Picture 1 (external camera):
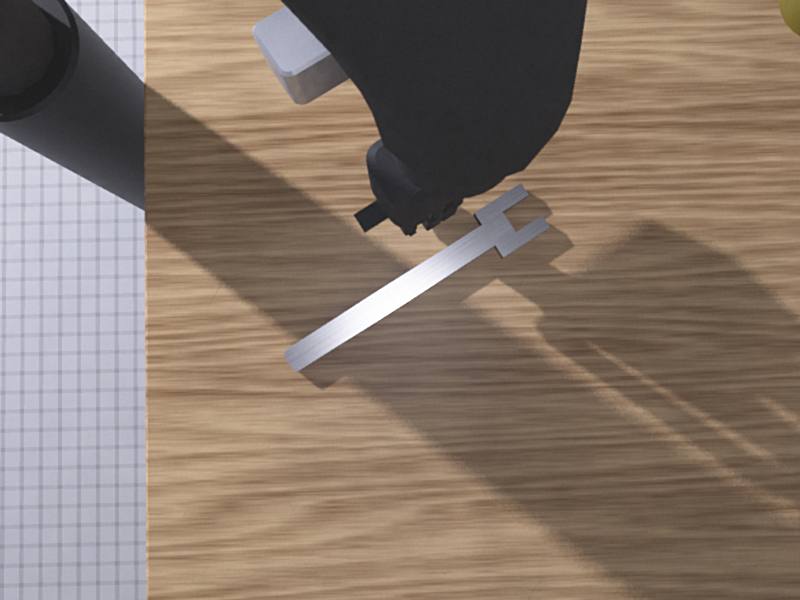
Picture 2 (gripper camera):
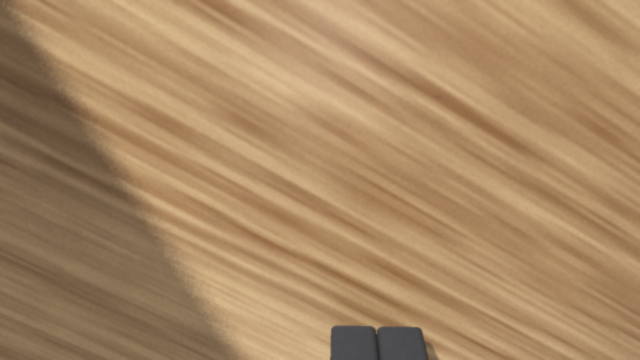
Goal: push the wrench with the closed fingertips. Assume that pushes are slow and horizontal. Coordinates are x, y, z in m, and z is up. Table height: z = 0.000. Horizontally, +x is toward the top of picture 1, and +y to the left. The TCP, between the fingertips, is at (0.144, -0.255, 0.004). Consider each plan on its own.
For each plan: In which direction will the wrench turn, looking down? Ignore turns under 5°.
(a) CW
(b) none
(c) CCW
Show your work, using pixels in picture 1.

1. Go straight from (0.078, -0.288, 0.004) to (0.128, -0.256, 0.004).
Center of mass: (424, 276)
Path: (491, 323) to (437, 239)
Looking along the push, its line passes 0.019 m right of the center of mass.
Pushing on the right turns it counterclockwise.
Answer: c

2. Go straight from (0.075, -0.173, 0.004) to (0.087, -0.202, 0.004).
Center of mass: (424, 276)
Path: (295, 328) to (346, 308)
Looking along the push, its line passes 0.001 m right of the center of mass.
That leaves almost no lever to turn it.
Answer: b

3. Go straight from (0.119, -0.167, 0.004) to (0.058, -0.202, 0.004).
Center of mass: (424, 276)
Path: (286, 254) to (344, 357)
Looking along the push, its line passes 0.064 m right of the center of mass.
Pushing on the right turns it counterclockwise.
Answer: c

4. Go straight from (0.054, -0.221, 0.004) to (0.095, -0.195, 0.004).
Center of mass: (424, 276)
Path: (378, 365) to (333, 295)
Looking along the push, its line passes 0.051 m left of the center of mass.
Pushing on the left turns it clockwise.
Answer: a

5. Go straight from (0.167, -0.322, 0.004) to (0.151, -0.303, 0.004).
Center of mass: (424, 276)
Path: (547, 173) to (516, 200)
Looking along the push, its line passes 0.001 m left of the center of mass.
That leaves almost no lever to turn it.
Answer: b
